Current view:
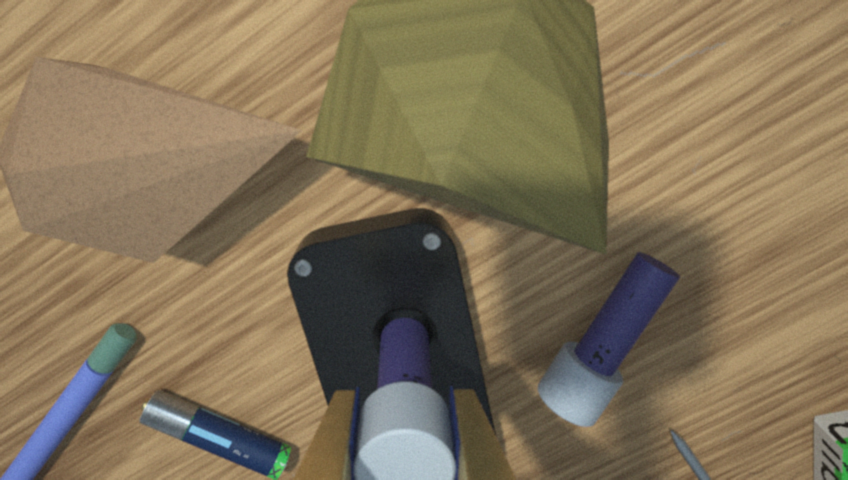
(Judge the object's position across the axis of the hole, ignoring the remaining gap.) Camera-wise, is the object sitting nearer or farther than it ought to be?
nearer
